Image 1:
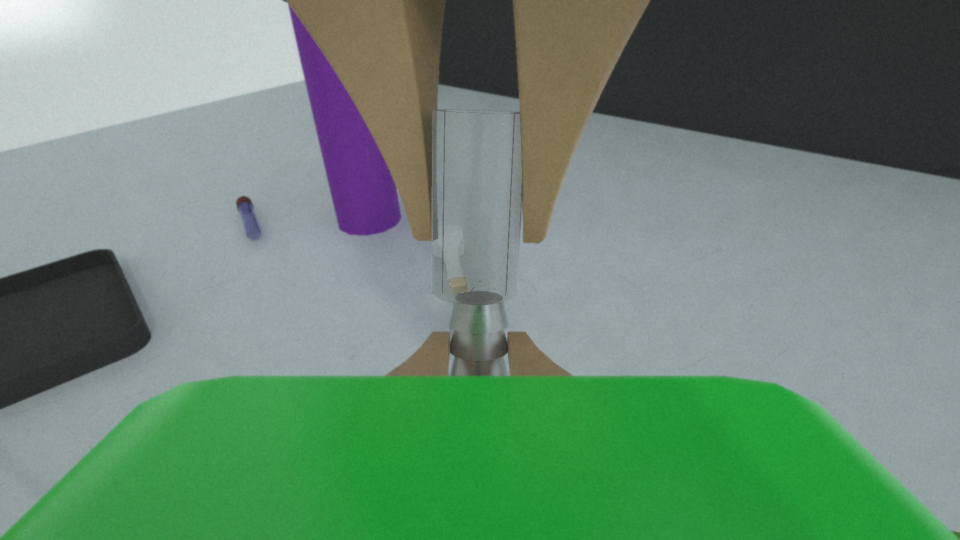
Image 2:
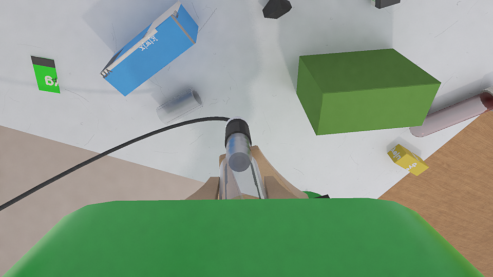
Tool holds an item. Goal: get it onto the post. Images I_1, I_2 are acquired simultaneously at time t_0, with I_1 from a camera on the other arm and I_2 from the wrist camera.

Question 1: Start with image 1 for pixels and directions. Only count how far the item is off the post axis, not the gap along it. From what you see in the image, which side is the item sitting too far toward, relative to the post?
The left

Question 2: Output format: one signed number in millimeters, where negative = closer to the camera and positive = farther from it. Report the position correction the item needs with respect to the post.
2.8

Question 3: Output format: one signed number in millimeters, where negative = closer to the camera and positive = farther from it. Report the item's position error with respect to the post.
-2.8

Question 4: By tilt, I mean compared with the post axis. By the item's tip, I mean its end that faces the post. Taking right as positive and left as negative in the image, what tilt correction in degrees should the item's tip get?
2°
